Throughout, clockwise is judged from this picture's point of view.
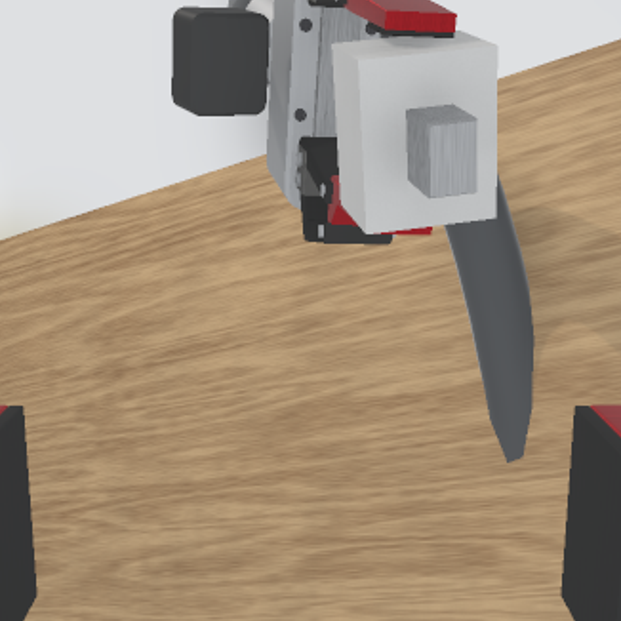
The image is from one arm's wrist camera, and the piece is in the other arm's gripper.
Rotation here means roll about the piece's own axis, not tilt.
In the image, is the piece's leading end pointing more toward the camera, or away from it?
Toward
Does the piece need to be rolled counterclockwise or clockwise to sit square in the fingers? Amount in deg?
Clockwise, 8°
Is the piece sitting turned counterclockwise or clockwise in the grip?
Counterclockwise
